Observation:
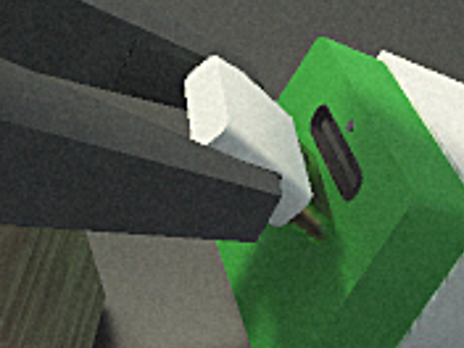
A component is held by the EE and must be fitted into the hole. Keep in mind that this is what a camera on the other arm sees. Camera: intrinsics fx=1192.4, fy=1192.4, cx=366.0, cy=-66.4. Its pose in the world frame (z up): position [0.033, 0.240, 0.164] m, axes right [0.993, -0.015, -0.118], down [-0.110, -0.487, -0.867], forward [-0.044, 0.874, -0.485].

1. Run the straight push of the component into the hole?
Not yet. Tilt the component's rear end 19.2 deg toward the bottom of the picture and 3.2 deg away from the viewer, pivoting on its leading end. Turn it 3.4 deg anticlockwise, as seen from its rear end. Shift the component 8.3 mm toward the top of the picture and 1.7 mm away from the viewer. Then slide it straight in.
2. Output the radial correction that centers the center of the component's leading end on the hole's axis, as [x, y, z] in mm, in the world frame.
[2.4, 6.4, 5.0]
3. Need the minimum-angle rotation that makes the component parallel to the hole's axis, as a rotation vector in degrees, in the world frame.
[10, -16, 5]
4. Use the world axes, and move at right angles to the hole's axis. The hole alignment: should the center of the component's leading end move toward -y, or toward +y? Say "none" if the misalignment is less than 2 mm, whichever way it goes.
+y
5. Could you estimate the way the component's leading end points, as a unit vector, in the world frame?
[0.52, 0.06, -0.85]
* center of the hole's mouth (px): x=335, y=150
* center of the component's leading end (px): x=314, y=197
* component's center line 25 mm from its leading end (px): x=213, y=108
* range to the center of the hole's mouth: 20.4 cm
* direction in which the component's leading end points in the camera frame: [0.61, 0.66, 0.44]
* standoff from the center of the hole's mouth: 1.9 mm
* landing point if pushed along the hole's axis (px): x=324, y=200
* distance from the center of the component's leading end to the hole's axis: 8.5 mm
